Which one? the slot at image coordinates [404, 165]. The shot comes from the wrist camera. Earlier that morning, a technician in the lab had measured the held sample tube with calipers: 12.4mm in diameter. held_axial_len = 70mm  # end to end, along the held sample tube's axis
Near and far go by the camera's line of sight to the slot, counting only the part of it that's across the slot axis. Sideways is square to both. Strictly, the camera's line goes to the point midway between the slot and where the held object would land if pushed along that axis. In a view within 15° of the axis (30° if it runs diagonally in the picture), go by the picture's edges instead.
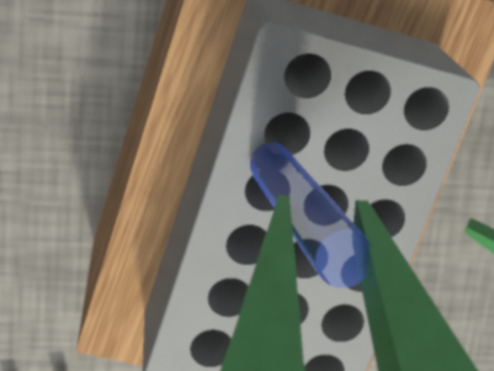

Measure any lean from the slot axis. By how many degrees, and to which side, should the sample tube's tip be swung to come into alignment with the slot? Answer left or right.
9 degrees, right
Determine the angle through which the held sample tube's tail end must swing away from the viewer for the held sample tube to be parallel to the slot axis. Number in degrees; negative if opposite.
6
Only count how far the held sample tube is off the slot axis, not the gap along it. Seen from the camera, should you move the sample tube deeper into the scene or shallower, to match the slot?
Deeper
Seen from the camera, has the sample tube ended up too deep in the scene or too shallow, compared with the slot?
Too shallow
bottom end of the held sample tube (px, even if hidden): (270, 162)
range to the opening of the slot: 25.1 cm
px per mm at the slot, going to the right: 3.4
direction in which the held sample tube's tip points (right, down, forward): [-0.18, -0.10, 0.98]
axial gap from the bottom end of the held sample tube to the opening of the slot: 1 mm
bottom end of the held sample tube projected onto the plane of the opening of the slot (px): (269, 160)
